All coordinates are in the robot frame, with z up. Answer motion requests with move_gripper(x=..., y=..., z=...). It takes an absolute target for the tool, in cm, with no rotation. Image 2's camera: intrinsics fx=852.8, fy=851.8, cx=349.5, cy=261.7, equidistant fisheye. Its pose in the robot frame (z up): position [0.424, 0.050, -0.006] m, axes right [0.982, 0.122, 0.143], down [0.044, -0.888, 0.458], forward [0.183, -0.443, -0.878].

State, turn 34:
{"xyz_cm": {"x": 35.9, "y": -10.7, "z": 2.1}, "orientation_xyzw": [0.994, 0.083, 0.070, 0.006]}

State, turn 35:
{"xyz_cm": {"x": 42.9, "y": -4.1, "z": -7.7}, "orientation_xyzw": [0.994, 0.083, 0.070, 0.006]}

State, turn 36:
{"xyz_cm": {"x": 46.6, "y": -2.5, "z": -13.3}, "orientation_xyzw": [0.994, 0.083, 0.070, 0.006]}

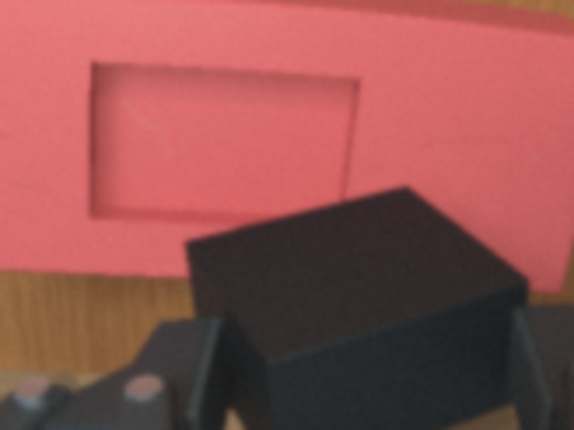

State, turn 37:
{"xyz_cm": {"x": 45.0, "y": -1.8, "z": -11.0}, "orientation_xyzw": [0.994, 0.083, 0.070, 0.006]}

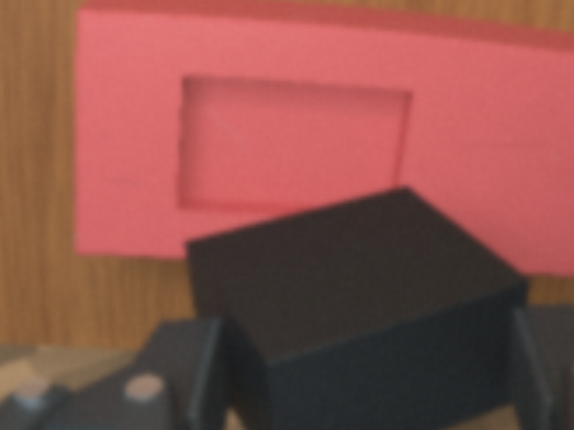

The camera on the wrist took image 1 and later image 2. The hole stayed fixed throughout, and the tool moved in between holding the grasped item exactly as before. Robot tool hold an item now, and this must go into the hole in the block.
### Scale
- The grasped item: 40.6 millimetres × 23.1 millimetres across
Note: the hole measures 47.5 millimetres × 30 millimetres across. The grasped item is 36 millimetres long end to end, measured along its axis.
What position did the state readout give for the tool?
{"x": 45.0, "y": -1.8, "z": -11.0}
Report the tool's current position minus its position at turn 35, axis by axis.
{"x": 2.1, "y": 2.3, "z": -3.3}
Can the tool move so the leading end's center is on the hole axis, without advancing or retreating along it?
move_gripper(x=45.1, y=-1.0, z=-11.0)
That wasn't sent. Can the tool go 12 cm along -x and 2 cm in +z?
move_gripper(x=33.0, y=-1.8, z=-9.0)
